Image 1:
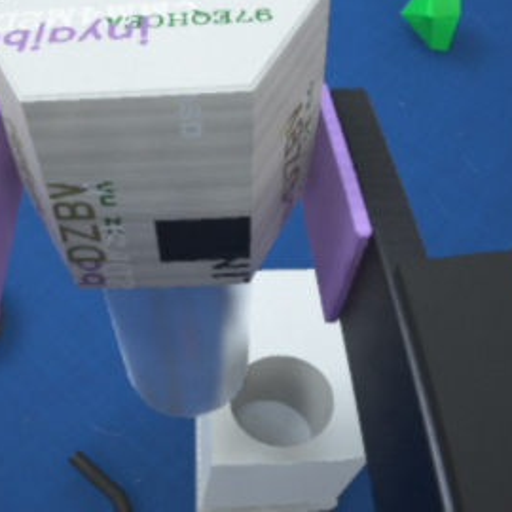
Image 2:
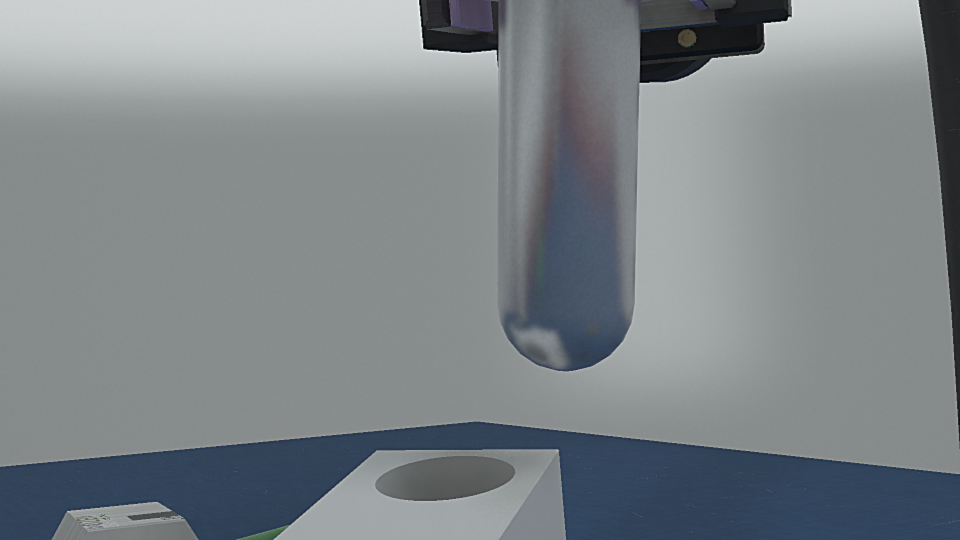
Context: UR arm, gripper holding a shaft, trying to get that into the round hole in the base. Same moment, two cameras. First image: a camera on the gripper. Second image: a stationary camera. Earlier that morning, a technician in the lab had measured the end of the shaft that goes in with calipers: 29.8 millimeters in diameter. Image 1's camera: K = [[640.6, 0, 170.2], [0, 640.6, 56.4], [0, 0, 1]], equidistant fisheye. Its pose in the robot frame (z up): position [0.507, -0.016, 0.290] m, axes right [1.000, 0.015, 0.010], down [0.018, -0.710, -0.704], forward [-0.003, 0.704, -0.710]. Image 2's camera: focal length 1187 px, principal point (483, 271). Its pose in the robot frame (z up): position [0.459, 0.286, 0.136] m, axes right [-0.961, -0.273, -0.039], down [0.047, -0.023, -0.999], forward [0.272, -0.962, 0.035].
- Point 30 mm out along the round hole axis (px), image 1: (299, 352)
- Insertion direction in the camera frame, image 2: [0.09, 0.99, 0.14]
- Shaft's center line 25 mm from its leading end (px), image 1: (185, 338)
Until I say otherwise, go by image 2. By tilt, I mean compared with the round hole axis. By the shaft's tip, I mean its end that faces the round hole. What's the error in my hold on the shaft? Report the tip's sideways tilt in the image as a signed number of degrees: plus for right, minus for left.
-5°
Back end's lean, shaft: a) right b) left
a
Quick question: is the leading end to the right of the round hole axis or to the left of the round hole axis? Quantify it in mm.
28.5 mm right
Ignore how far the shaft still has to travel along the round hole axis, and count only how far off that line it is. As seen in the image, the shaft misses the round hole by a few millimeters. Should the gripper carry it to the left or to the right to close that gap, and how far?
To the left, 28.5 mm
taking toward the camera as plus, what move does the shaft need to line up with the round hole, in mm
-2.8 mm
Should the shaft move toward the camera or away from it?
away
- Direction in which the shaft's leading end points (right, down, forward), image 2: [0.00, 0.99, 0.14]
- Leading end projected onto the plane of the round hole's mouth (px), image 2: (572, 470)
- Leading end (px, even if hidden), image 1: (190, 382)
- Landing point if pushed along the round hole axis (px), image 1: (187, 416)
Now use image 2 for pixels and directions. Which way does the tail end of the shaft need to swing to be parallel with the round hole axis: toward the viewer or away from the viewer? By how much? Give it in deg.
0 degrees
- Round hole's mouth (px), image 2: (445, 477)
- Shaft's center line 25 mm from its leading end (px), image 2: (566, 254)
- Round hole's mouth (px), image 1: (282, 399)
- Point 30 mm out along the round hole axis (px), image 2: (432, 346)
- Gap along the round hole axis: 23.1 mm
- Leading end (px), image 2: (564, 368)
